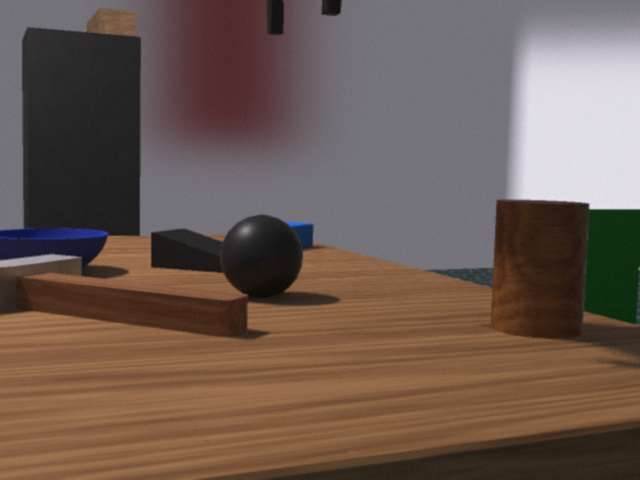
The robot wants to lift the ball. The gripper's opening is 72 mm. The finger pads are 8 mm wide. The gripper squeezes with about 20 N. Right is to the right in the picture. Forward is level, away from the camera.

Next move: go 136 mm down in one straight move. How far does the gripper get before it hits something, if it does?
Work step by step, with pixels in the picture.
Path of the gripper's tip: (301, 25) to (295, 259)
Height above the table: 174 mm to 38 mm
Nothing is in the way.
Answer: All the way
